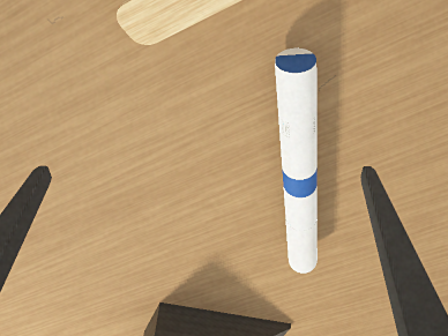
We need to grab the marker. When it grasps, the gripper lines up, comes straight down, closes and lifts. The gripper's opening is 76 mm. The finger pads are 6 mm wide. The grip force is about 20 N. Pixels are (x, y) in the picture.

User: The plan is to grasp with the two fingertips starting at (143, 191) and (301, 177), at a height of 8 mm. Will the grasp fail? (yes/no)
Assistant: yes
